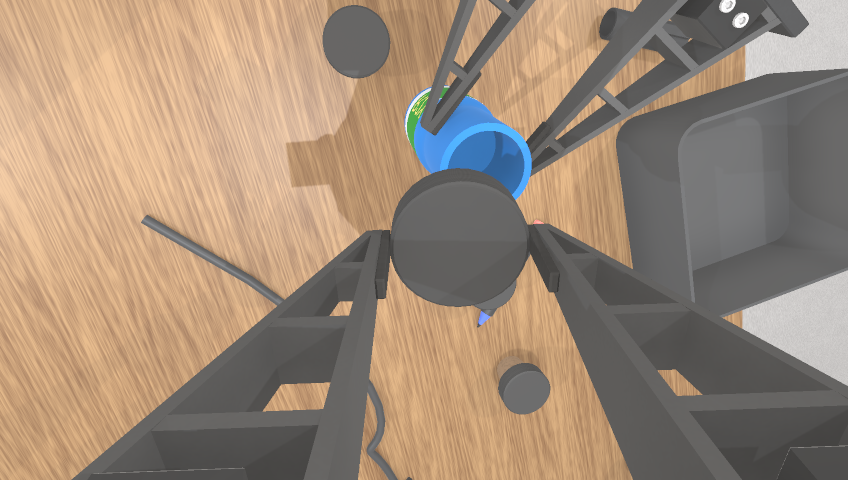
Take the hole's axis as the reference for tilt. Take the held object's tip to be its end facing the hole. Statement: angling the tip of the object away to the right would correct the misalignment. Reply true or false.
false

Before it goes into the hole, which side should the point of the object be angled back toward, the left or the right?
It should be angled back toward the left.

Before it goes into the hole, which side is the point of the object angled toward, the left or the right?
It's angled toward the right.

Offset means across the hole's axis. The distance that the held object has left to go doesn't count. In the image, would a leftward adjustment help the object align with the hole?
No

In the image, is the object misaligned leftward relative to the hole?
Yes

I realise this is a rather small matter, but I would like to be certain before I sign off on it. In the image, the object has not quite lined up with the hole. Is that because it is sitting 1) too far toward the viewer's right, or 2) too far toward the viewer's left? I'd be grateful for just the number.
2

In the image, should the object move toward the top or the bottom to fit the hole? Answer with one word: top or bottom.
top
